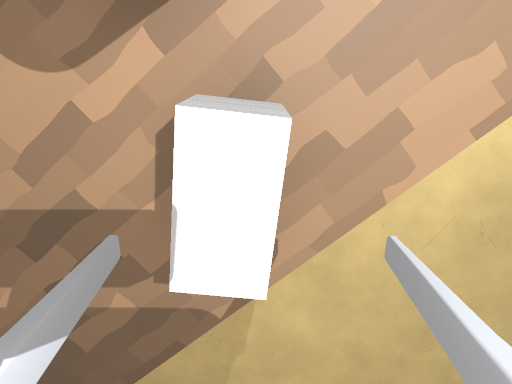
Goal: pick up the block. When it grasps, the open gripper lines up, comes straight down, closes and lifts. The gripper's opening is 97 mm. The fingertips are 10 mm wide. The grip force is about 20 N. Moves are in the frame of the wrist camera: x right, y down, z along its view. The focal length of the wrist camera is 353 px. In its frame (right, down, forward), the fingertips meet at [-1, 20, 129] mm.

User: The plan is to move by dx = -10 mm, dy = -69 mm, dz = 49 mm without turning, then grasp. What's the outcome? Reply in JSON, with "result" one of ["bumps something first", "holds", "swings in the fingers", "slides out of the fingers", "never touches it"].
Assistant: {"result": "slides out of the fingers"}
